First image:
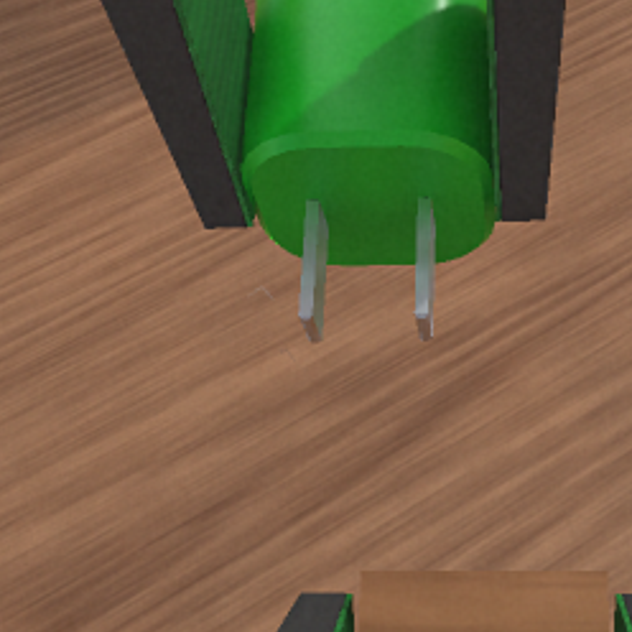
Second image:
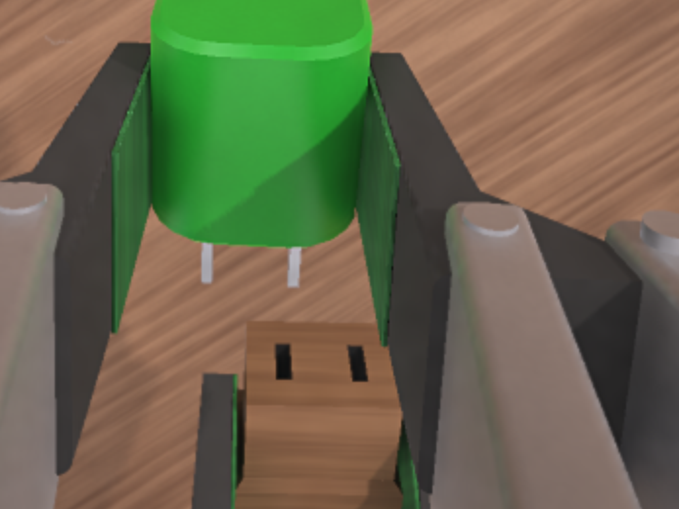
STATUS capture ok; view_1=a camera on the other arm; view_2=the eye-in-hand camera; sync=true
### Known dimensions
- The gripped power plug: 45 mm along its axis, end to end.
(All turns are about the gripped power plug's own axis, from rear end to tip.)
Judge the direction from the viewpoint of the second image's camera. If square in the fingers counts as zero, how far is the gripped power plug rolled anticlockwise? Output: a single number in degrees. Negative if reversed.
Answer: 0
